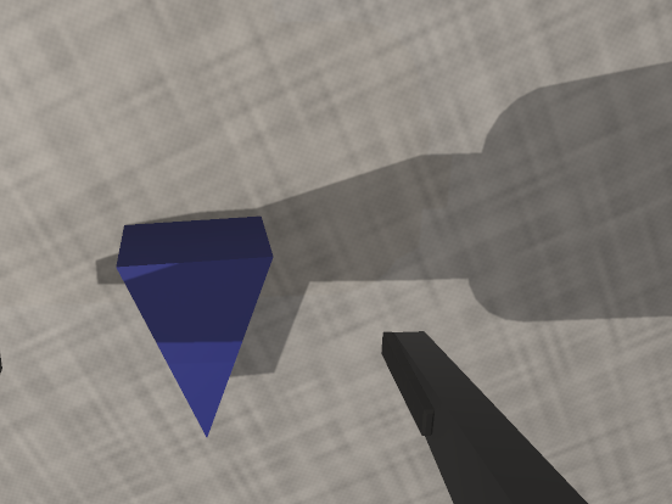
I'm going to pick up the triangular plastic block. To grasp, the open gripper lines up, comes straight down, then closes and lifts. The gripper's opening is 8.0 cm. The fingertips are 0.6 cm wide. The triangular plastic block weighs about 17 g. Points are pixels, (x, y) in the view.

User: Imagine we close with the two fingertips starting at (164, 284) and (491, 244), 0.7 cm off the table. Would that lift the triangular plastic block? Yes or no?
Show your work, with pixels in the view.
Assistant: Way in: a finger hits the triangular plastic block at (162, 330).
Answer: No
